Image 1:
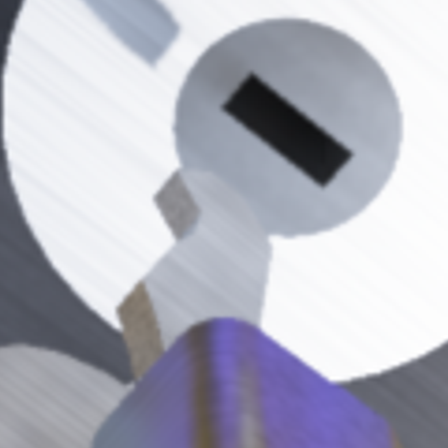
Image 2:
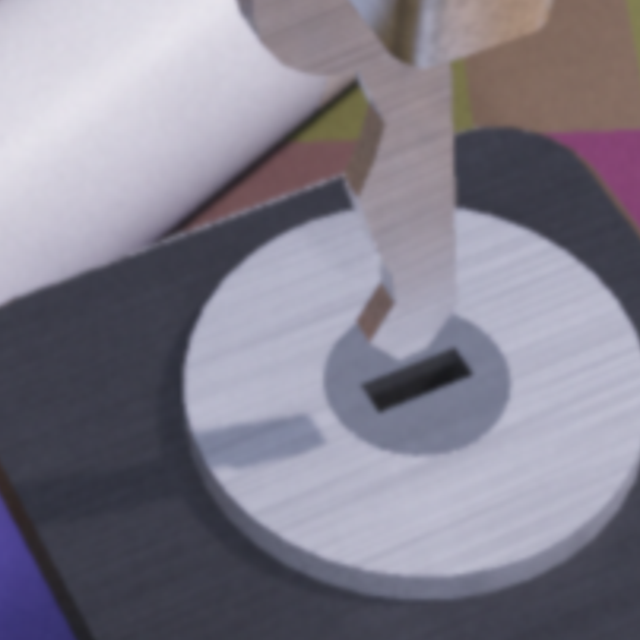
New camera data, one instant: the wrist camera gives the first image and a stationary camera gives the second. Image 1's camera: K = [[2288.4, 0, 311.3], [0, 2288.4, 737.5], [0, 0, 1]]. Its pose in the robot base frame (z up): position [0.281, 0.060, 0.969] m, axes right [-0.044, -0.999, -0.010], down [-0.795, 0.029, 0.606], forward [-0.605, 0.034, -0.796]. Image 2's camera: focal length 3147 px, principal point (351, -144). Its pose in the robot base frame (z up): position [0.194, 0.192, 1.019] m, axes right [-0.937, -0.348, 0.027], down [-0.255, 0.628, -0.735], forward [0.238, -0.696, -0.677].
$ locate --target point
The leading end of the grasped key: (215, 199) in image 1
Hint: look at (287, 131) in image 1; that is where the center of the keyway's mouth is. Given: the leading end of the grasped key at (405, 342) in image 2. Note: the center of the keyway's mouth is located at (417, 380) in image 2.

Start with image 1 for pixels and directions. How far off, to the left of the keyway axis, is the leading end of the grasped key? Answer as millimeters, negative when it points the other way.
4
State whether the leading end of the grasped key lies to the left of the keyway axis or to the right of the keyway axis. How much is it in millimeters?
Left, 4 mm
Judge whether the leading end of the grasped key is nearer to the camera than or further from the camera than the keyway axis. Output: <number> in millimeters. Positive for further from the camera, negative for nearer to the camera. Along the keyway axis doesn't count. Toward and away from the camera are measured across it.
1
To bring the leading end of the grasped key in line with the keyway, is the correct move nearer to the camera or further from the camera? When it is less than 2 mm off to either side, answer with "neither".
neither
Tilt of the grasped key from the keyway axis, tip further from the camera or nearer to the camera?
Further
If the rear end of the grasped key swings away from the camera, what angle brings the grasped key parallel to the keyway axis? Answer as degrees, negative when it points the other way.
3
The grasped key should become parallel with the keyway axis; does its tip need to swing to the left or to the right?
Left
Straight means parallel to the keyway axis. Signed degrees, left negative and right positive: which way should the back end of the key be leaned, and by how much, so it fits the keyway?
+3°
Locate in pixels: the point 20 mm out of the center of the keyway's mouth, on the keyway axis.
(280, 295)
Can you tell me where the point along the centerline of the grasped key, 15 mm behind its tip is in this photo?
(188, 315)
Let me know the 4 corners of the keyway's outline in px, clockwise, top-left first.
(251, 70), (355, 153), (323, 189), (220, 108)
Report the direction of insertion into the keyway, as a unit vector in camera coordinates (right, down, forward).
[0.01, -0.61, 0.80]
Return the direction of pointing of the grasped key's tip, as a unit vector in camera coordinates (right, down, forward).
[0.05, -0.56, 0.83]
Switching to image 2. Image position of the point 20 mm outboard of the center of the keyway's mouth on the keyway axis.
(430, 184)
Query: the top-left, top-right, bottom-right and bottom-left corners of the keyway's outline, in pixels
(359, 385), (455, 346), (474, 375), (378, 414)
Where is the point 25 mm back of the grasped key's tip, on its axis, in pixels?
(392, 82)
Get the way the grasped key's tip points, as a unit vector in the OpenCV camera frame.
[0.04, 0.73, 0.69]
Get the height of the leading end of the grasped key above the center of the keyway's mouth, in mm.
8 mm
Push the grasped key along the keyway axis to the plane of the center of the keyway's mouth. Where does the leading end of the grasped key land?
(400, 421)
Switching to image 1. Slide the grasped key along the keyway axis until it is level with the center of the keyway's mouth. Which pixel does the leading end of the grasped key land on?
(221, 135)
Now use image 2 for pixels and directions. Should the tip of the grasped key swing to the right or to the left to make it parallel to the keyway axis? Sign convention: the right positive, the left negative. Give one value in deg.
-4
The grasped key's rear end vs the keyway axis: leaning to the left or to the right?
Left
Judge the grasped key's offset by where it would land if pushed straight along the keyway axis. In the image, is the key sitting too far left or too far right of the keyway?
Left
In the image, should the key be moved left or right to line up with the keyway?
Right
